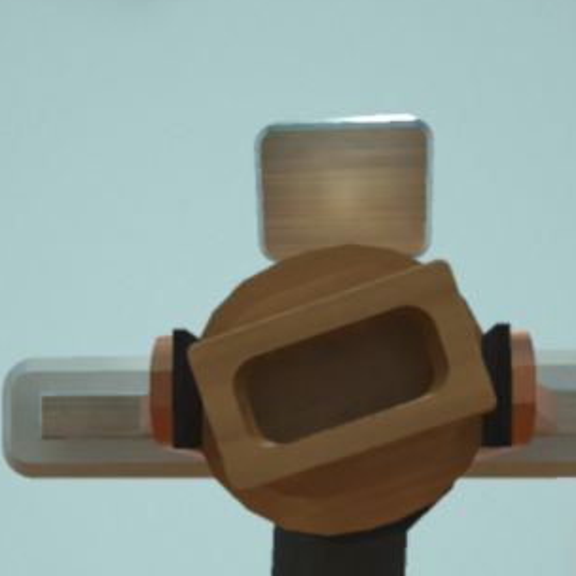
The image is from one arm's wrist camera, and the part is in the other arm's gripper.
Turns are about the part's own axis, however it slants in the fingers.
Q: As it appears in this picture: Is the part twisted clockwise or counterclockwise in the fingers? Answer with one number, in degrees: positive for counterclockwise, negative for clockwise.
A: 18
